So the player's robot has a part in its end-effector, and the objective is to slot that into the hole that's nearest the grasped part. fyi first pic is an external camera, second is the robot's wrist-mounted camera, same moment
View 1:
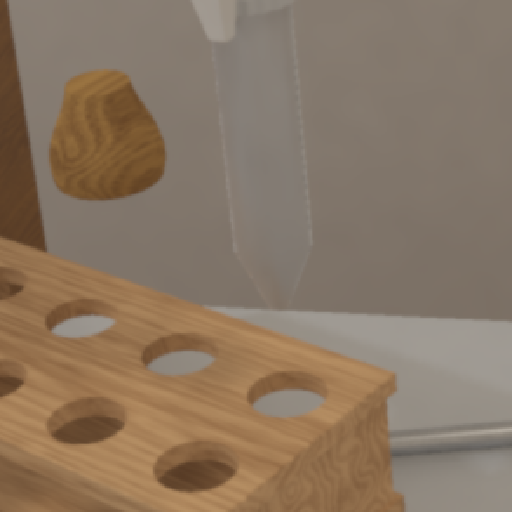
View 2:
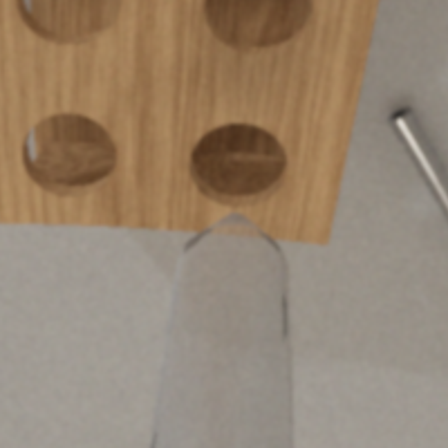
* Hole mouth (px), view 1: (287, 393)
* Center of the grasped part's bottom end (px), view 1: (279, 306)
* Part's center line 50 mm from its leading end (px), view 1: (266, 172)
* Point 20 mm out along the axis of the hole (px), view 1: (282, 343)
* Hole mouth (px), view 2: (238, 166)
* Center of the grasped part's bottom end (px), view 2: (235, 223)
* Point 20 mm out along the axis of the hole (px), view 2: (236, 197)
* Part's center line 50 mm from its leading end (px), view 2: (227, 344)
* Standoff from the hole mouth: 34.5 mm
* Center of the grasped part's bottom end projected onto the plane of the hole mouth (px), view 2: (239, 165)
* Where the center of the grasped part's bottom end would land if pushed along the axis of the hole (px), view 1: (287, 393)
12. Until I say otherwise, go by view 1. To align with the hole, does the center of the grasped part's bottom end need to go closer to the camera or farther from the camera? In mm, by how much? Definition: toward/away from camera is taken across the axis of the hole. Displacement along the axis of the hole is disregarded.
Closer, 0.3 mm
